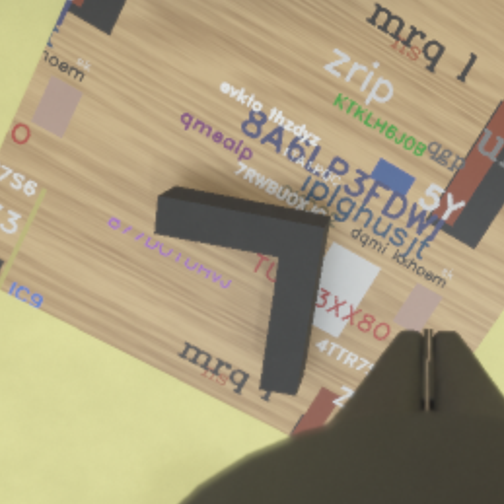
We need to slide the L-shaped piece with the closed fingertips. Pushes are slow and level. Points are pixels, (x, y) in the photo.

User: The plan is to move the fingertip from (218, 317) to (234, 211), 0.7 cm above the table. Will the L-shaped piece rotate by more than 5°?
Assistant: Yes
